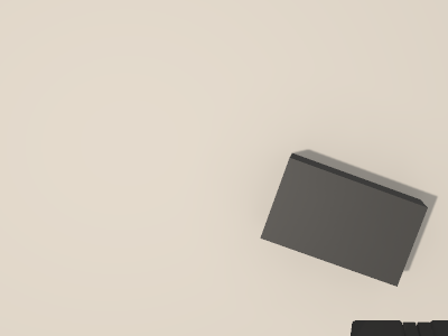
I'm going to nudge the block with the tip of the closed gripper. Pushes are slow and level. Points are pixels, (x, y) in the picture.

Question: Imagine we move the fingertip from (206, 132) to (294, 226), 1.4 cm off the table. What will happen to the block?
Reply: It slides, and turns counterclockwise by about 25° (seen from above).
